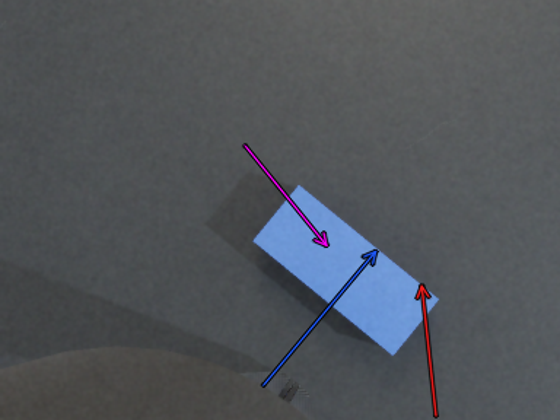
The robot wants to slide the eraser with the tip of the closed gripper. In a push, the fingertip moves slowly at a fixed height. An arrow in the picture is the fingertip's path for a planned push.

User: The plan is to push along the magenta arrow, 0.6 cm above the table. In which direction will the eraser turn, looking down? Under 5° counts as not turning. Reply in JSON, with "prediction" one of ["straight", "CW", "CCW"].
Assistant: {"prediction": "straight"}
